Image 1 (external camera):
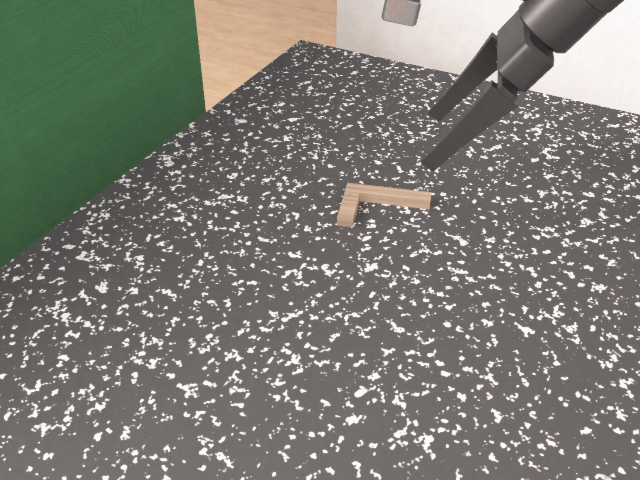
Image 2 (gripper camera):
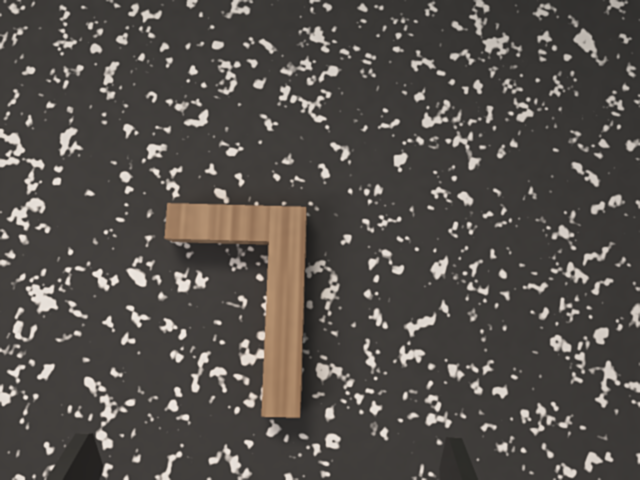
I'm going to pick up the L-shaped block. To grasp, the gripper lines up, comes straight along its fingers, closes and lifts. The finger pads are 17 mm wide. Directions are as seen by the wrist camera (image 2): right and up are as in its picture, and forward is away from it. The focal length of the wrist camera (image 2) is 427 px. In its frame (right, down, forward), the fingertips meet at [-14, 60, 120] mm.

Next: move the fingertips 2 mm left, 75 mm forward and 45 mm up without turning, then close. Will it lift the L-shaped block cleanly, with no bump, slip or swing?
Yes.
